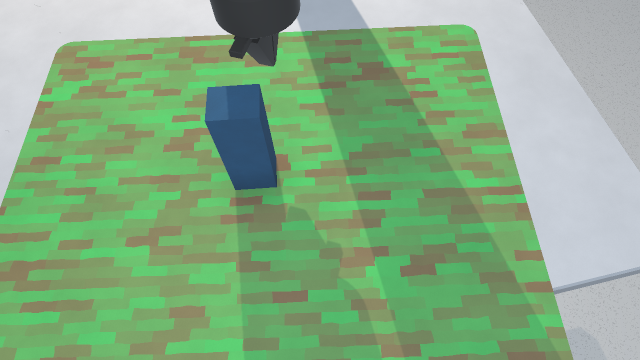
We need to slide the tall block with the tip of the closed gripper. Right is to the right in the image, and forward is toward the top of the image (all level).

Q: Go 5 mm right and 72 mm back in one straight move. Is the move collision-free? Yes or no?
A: No
